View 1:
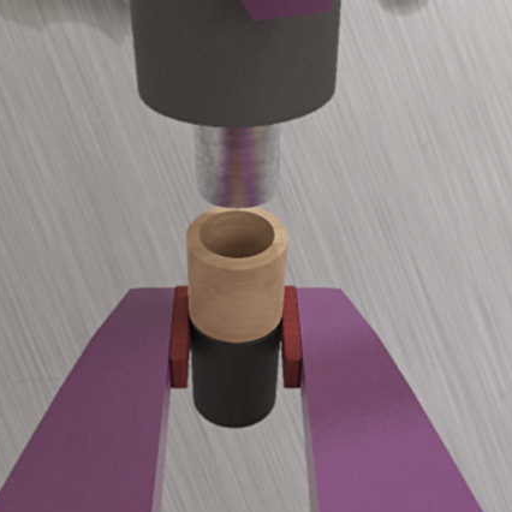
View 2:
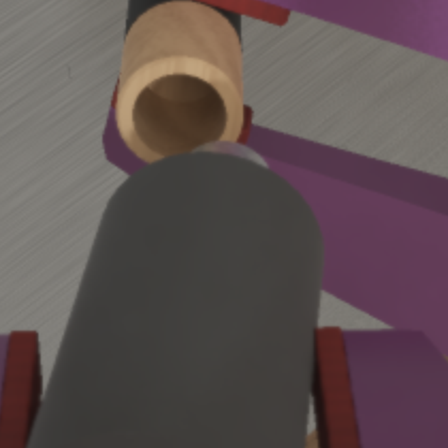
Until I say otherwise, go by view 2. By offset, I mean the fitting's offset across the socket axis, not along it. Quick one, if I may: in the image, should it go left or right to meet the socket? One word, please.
left

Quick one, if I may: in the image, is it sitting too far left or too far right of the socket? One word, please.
right

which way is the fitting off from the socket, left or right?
right

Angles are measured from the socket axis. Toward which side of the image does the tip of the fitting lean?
Right

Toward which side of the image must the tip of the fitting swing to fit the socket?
Left

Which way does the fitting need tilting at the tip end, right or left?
Left

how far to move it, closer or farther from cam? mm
closer, 1.3 mm
